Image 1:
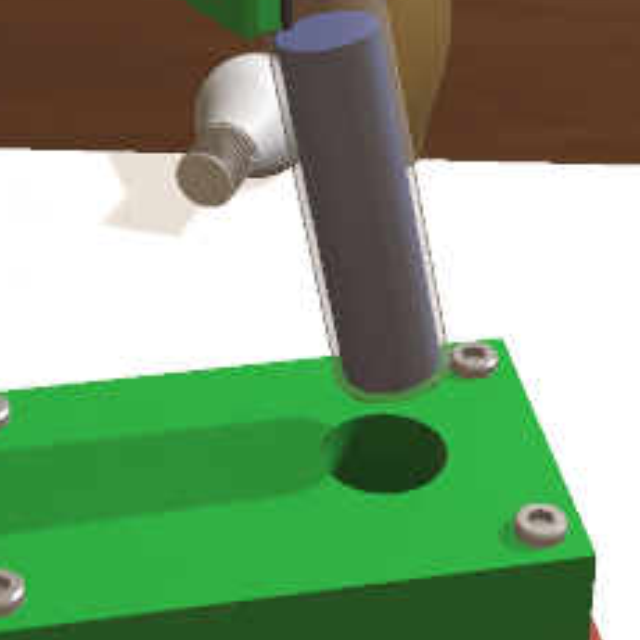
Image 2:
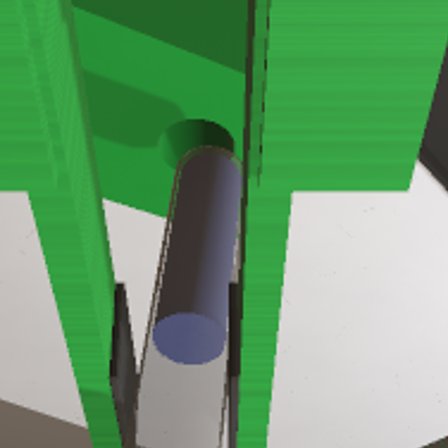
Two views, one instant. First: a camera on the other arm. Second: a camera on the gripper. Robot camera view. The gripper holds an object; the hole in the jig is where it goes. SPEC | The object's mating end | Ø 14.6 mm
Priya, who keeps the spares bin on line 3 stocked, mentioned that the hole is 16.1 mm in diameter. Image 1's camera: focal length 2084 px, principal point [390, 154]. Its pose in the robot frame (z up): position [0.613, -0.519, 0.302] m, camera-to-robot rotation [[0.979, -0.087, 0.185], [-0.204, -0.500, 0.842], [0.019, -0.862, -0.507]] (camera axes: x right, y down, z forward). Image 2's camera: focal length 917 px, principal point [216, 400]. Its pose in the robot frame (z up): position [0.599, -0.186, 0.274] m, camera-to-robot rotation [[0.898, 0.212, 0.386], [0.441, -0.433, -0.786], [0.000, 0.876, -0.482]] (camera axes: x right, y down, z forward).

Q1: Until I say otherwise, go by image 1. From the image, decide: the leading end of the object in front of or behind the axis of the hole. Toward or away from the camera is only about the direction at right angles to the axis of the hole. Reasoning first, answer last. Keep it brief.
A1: Image 1: tip at [394, 376], hole at [384, 452]
Image 2: tip at [211, 174], hole at [196, 147]
Let g be the gap along the axis, d the offset away from image 1's camera, and s the offset to the right in image 1
s ≈ 1.1 mm
In image 1 it looks 9.6 mm out along the axis: 0.78 g + 0.62 d = 9.6
In image 2 it looks 5.1 mm out along the axis: 0.72 g - 0.56 d + 0.42 s = 5.1
Solving: g = 9.3 mm, d = 3.7 mm
Answer: Behind

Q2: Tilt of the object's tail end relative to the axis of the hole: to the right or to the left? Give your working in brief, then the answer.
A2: Tip at [394, 376]
30 mm back along its center line: [352, 161]
If it were straight, that would be at [399, 171]
The difference has a component of 47.7 px to the left
At about 8.39 px/mm, that's 47.7 / 8.39 = 5.7 mm
Its tail end leans asin(5.7 / 30) = 11° that way, so its tip points to the right
Answer: Left

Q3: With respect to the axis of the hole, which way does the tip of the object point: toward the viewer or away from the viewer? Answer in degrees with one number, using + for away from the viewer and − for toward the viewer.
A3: -7
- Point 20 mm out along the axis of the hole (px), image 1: [386, 323]
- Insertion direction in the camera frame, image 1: [-0.02, 0.86, 0.51]
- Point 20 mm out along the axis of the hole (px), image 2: [195, 222]
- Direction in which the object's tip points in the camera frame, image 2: [0.08, -0.76, 0.65]
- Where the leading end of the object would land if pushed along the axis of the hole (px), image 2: [211, 140]
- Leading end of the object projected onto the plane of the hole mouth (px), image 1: [393, 434]

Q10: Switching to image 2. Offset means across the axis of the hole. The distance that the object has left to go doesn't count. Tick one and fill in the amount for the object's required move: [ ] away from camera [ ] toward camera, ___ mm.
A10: Away from camera, 2.2 mm

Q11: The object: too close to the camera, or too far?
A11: Too close
